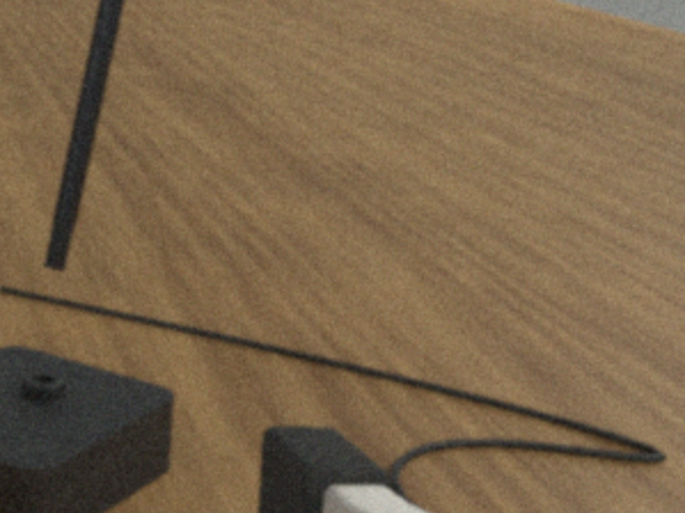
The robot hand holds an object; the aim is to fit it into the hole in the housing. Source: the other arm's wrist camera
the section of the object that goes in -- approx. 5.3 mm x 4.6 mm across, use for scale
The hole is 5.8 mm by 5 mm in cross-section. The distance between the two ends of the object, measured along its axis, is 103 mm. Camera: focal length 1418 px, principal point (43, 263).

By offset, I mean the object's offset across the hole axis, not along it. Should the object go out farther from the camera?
Yes

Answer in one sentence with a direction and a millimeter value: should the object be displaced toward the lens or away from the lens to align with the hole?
It should be displaced 3 mm away from the lens.

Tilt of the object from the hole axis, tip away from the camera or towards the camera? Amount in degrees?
11.4 deg towards

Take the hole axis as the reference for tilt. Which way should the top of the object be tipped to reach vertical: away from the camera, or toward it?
toward

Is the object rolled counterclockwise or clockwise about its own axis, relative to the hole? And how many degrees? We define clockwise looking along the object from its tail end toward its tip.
Hard to tell from this view: probably between 22.0 deg clockwise and 21.0 deg counterclockwise. A closer look or another angle would help.

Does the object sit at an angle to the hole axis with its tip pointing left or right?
Left

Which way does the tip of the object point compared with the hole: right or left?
Left
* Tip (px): (54, 268)
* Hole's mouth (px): (43, 378)
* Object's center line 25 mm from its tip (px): (78, 155)
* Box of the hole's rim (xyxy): [31, 374, 55, 383]
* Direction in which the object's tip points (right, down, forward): [-0.21, 0.97, 0.10]
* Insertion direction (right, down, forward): [-0.03, 0.95, 0.30]
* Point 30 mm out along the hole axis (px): (47, 250)
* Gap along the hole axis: 27 mm
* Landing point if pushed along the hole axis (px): (50, 383)
